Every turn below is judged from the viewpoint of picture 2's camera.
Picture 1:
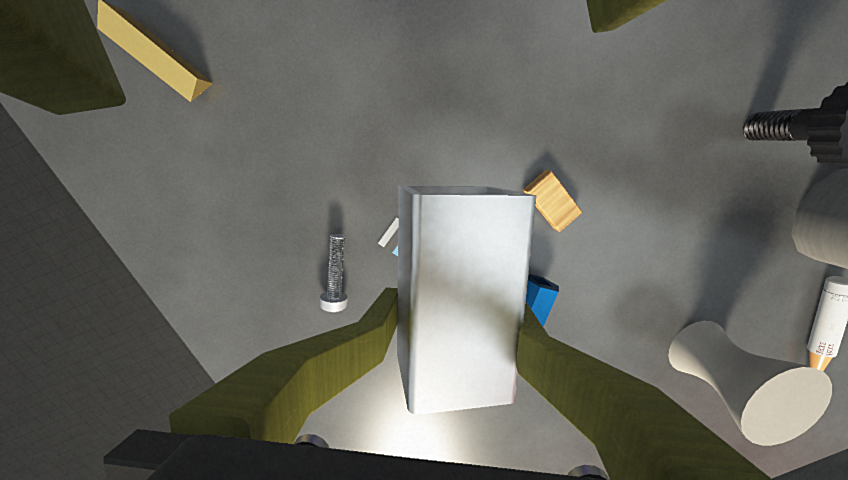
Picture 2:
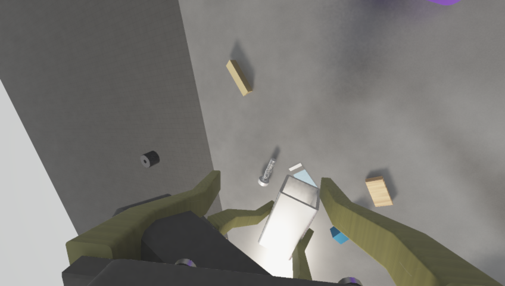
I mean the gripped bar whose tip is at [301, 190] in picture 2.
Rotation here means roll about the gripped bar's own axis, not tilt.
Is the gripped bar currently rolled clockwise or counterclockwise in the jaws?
counterclockwise

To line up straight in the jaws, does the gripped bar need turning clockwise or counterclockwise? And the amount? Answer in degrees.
clockwise, 16.6°
